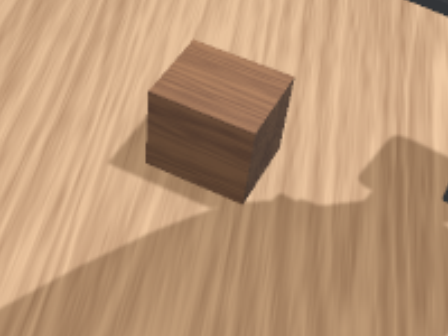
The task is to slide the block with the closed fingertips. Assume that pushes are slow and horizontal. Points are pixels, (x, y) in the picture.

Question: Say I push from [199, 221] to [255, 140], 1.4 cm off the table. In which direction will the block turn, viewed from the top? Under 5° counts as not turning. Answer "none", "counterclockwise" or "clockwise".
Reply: counterclockwise
